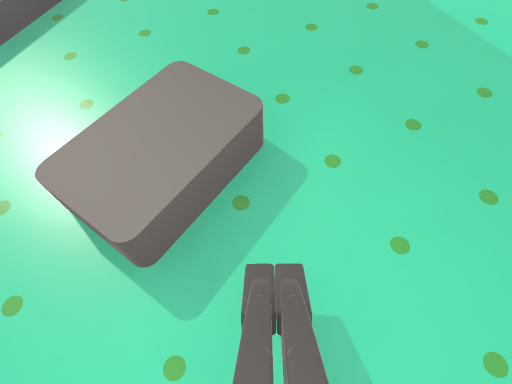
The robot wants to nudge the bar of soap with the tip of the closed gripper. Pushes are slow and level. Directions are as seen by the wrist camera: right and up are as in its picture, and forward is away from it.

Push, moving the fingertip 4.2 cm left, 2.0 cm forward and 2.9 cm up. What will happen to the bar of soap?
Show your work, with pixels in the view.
The push goes from (274, 273) to (160, 185).
In the view, it goes mostly left.
The center of mass is at (163, 154).
The push's line passes below the center of mass.
Pushing left, below the center of mass, turns it clockwise.
Answer: It slides, and turns clockwise by about 20° (seen from above).
